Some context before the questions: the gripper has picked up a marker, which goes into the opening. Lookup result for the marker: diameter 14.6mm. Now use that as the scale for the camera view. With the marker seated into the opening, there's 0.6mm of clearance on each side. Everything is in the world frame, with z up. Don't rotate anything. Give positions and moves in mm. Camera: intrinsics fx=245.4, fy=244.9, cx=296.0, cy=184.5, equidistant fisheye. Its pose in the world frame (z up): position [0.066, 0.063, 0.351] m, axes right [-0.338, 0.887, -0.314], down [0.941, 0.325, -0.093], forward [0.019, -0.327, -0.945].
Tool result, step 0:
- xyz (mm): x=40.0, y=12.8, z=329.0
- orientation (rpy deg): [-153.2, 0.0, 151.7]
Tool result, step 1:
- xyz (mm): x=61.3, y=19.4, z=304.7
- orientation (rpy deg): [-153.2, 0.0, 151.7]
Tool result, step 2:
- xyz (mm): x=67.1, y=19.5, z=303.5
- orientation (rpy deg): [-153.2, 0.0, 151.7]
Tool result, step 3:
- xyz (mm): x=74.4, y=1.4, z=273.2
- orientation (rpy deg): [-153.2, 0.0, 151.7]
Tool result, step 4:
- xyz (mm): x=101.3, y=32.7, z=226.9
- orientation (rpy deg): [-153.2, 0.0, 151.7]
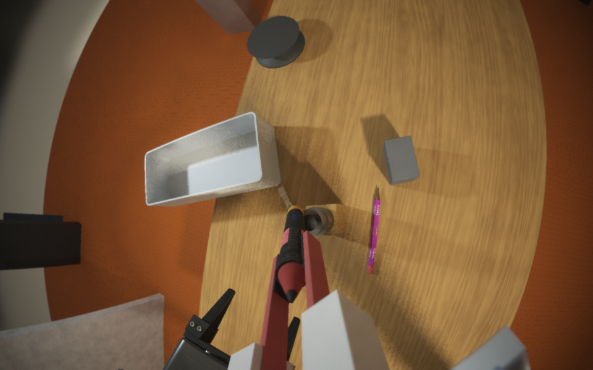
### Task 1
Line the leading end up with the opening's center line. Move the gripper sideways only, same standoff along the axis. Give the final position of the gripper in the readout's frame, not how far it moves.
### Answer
x=106.1, y=45.9, z=226.9
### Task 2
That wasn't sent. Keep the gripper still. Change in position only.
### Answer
x=0.0, y=0.0, z=0.0
